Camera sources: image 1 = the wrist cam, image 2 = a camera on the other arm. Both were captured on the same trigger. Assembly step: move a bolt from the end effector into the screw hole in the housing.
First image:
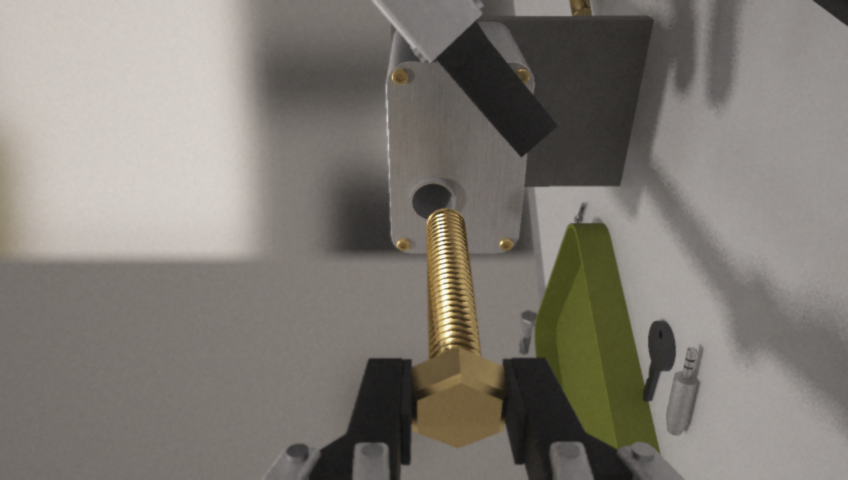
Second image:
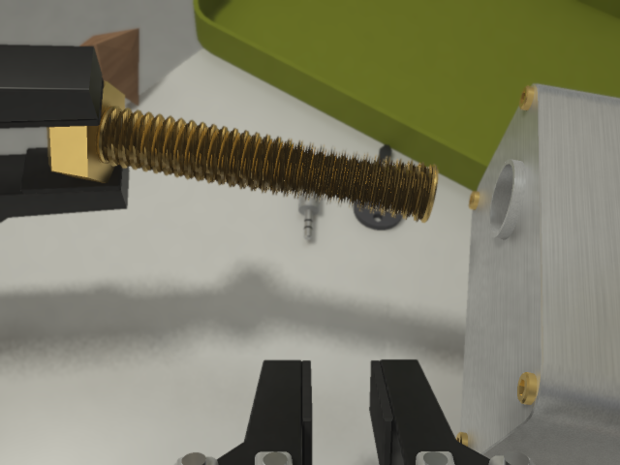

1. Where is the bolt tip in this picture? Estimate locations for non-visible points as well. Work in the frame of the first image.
[445, 224]
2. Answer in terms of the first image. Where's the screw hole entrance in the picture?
[432, 202]
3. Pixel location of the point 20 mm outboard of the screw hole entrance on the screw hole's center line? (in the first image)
[433, 226]
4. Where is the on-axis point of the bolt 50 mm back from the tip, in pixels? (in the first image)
[451, 302]
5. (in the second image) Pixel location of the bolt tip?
[431, 194]
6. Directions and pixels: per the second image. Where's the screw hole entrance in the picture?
[501, 198]
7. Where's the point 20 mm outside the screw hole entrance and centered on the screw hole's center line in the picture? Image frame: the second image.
[422, 184]
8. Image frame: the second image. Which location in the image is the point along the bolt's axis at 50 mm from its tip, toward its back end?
[243, 159]
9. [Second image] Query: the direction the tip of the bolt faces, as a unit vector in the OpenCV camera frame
[0.98, 0.19, -0.04]
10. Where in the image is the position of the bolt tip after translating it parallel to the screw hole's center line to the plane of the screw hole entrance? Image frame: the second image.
[494, 206]
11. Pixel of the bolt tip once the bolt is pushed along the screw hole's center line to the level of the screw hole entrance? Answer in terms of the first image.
[444, 204]
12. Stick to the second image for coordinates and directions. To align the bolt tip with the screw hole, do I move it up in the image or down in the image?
Up
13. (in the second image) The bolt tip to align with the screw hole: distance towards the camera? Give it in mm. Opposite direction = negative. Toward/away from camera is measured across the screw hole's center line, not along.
4.6
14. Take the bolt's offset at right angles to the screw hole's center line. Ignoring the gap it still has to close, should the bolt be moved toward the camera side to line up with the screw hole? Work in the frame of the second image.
Yes
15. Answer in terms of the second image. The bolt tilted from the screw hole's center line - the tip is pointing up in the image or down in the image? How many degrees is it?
0.0°
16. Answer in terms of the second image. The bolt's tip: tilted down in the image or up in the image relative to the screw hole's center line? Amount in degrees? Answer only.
0.0°
